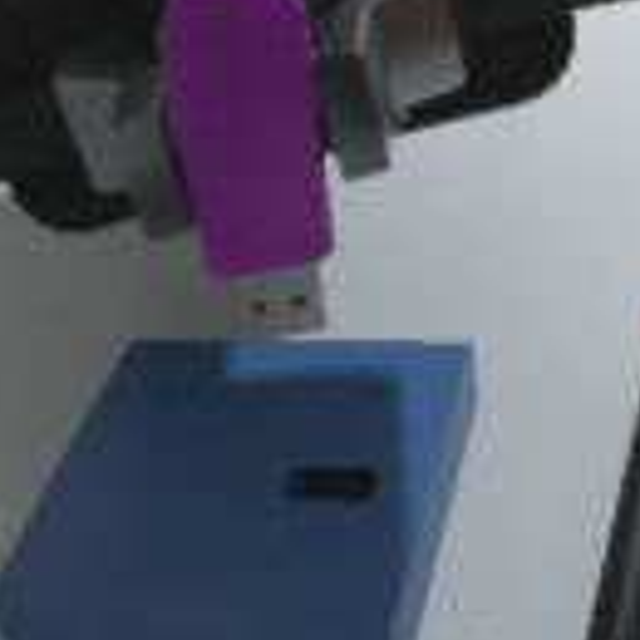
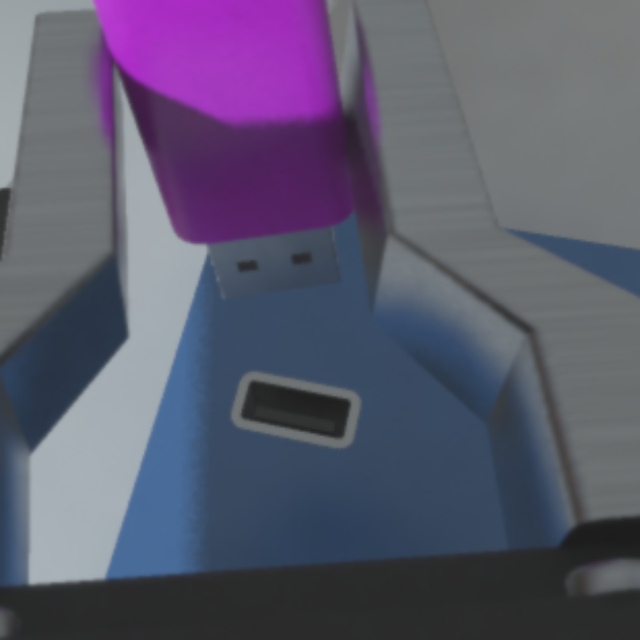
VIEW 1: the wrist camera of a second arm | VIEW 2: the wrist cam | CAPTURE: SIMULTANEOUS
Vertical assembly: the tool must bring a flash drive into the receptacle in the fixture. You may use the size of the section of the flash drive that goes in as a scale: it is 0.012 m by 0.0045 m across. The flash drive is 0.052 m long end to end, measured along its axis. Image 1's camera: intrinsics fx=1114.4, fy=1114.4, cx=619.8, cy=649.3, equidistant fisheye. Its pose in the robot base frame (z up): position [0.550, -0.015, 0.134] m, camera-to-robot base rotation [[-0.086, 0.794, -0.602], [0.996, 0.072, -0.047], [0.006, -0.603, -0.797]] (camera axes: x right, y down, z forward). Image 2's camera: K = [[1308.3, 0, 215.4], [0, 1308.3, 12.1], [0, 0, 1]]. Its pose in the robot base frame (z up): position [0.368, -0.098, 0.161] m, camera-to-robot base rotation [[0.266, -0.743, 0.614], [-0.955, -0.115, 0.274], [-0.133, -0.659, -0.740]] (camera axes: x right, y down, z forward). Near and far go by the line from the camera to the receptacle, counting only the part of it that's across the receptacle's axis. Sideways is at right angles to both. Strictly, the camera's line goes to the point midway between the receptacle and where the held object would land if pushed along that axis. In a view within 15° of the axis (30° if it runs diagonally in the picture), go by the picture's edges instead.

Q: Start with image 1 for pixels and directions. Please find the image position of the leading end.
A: (285, 328)
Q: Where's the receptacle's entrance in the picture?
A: (331, 483)
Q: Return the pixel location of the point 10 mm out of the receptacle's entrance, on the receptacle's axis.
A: (319, 436)
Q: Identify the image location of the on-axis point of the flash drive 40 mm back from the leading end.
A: (238, 66)
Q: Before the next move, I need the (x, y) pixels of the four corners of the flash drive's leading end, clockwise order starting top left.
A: (243, 327), (326, 312), (328, 331), (242, 345)
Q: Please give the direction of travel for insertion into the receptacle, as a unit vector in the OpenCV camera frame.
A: [-0.01, 0.60, 0.80]
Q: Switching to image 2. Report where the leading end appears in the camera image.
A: (280, 272)
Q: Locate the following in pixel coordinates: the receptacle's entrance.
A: (295, 409)
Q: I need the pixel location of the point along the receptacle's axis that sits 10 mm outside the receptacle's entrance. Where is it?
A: (287, 370)
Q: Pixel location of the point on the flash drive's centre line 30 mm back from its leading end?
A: (233, 87)
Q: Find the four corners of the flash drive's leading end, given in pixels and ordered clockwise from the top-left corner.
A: (220, 261), (336, 245), (341, 284), (222, 300)
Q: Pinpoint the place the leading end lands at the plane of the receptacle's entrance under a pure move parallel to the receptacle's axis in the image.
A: (305, 406)
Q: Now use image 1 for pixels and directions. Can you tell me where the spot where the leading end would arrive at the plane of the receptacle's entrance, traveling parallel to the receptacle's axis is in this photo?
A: (324, 486)
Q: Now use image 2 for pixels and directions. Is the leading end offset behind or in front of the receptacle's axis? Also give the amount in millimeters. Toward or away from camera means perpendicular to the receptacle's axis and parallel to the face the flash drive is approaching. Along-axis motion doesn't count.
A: 0 mm
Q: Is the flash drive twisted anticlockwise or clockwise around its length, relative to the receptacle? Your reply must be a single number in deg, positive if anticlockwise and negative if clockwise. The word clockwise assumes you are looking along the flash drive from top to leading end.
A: 19
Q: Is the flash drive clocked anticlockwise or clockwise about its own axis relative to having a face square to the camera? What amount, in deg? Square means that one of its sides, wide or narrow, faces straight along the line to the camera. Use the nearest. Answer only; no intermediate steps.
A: Clockwise, 7°
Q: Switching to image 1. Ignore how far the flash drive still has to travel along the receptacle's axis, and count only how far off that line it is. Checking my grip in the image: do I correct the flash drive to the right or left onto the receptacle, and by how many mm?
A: Right, 1 mm
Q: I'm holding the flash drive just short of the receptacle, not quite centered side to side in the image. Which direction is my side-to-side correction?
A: Rightward.
